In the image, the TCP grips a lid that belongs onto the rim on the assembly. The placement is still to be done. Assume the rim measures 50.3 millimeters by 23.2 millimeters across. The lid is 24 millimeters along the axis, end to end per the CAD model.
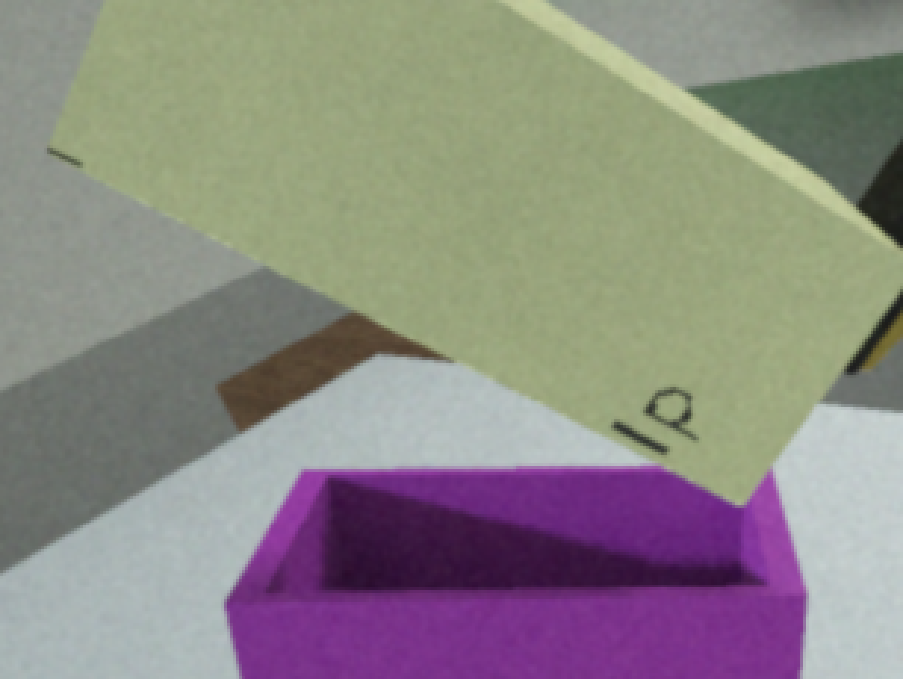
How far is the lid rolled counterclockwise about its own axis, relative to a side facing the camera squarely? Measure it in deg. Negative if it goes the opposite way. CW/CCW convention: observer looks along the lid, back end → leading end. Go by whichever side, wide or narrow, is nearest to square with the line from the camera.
+4
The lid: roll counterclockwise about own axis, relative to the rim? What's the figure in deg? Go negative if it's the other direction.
+4
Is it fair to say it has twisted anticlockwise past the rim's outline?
Yes
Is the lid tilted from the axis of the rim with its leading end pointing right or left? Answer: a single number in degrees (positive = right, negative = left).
-32
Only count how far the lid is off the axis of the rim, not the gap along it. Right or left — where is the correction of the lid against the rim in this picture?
Right
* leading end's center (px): (448, 288)
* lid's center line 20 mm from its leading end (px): (564, 82)
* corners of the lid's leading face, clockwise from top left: (44, 155), (187, 93), (694, 370), (741, 508)
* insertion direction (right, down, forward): [0.00, 0.91, 0.42]
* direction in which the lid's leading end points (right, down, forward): [-0.52, 0.79, 0.31]
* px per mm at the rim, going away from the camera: 5.6
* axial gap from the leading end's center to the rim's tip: 24 mm
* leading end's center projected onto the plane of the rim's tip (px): (470, 527)
